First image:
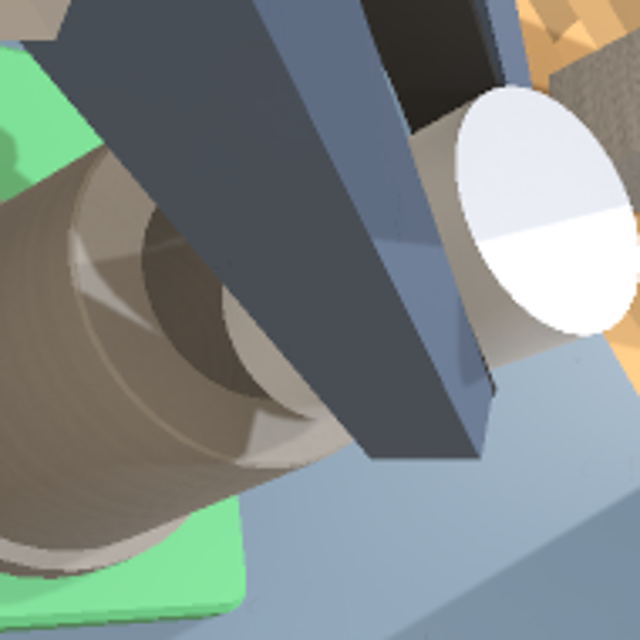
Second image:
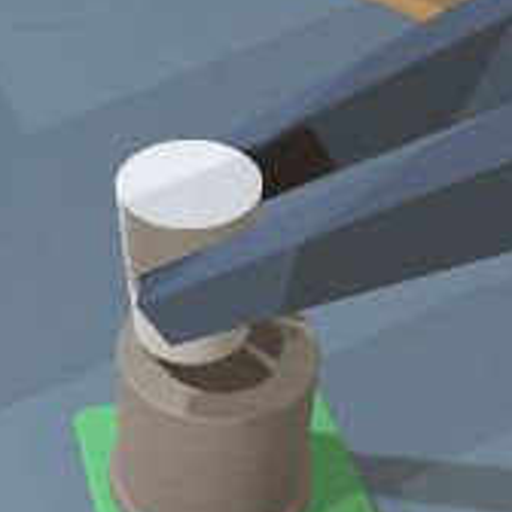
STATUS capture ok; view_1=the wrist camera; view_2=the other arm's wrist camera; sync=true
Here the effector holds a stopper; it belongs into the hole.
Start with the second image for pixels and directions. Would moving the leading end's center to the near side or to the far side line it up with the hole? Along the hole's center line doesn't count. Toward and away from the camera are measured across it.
Near side
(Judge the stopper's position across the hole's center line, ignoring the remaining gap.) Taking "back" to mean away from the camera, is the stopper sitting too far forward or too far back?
too far back
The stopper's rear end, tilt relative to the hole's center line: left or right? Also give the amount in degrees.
3 degrees left
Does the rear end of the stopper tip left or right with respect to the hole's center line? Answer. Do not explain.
Left
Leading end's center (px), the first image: (311, 318)
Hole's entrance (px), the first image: (252, 283)
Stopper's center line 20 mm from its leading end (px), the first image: (459, 251)
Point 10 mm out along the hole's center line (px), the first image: (319, 250)
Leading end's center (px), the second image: (192, 323)
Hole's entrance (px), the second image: (219, 346)
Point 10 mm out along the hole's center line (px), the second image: (222, 305)
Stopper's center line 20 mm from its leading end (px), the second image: (190, 237)
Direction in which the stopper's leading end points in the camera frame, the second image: [-0.01, 0.71, 0.71]
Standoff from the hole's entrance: 2.8 mm
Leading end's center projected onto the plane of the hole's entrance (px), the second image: (191, 334)
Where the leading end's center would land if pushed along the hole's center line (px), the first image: (293, 327)
